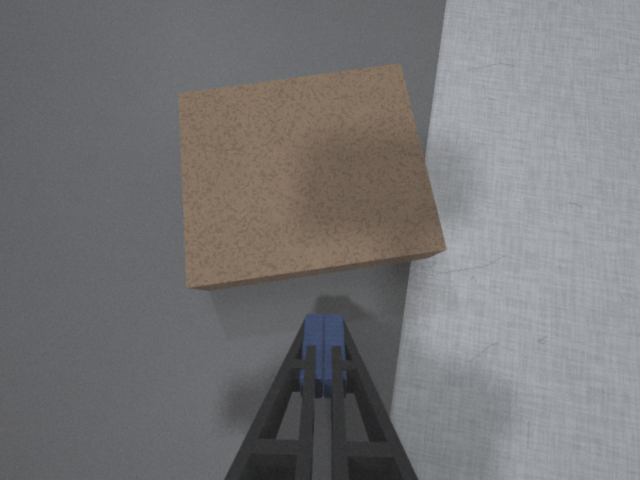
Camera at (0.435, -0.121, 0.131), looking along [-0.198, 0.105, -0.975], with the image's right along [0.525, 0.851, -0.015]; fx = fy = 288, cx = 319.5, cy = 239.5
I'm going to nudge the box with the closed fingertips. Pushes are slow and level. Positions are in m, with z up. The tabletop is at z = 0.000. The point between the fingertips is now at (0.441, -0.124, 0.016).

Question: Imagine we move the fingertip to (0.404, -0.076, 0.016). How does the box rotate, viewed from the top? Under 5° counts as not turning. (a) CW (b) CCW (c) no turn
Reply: b
